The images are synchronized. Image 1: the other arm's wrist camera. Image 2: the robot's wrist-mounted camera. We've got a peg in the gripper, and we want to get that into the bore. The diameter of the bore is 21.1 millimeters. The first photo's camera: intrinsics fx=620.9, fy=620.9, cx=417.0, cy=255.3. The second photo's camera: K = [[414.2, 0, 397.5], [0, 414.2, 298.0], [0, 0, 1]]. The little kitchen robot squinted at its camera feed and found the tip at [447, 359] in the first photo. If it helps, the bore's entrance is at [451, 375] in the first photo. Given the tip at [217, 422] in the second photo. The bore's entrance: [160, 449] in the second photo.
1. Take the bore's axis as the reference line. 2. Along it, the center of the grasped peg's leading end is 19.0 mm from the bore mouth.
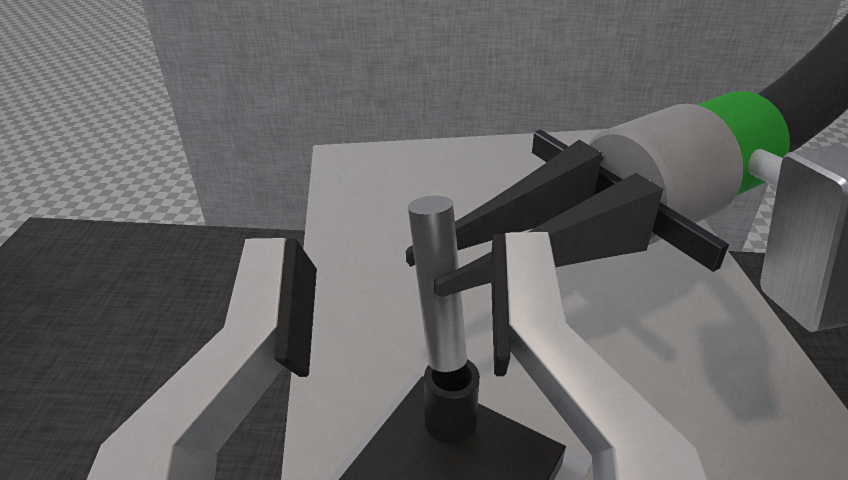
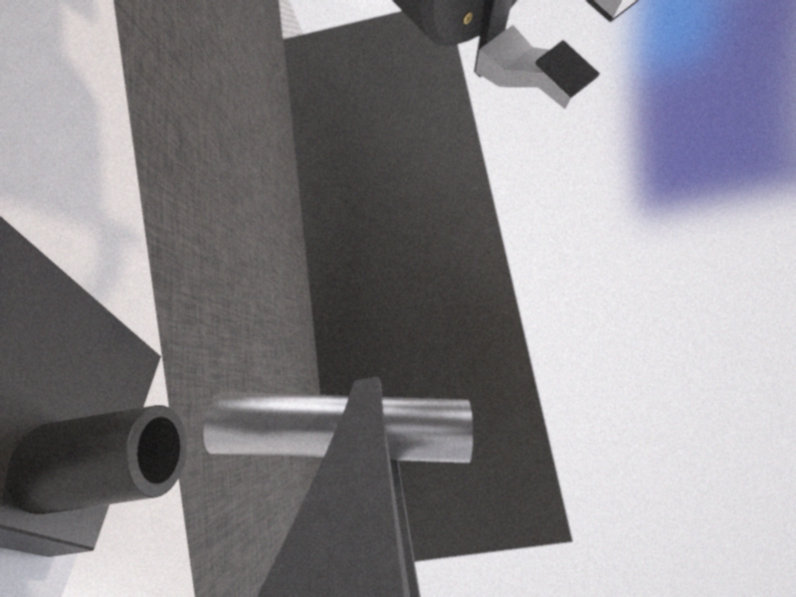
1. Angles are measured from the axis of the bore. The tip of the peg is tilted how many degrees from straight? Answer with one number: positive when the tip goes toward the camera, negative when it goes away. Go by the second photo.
+7°
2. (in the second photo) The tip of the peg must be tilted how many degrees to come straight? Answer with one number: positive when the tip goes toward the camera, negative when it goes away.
-7°
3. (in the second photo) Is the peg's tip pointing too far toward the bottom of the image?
No
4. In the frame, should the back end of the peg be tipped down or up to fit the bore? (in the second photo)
up
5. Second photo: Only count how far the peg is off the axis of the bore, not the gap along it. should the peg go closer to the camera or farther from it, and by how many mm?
closer to the camera, 2 mm
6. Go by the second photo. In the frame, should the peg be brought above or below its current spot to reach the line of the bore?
Below
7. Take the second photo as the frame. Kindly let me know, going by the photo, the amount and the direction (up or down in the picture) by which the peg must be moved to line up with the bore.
Down, 6 mm
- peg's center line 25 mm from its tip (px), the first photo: [442, 316]
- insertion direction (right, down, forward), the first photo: [0.02, 0.78, 0.63]
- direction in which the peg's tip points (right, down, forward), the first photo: [0.11, 0.88, 0.47]
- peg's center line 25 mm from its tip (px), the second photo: [292, 424]
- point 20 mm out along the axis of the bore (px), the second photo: [217, 440]
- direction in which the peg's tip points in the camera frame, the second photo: [-1.00, -0.03, 0.02]
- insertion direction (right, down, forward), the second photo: [-0.98, 0.18, 0.08]
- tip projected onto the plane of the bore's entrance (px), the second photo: [164, 430]
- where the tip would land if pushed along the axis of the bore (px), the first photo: [446, 383]
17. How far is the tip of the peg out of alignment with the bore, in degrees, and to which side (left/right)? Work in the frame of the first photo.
6 degrees, right
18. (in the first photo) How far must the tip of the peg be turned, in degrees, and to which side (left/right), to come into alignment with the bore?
6 degrees, left
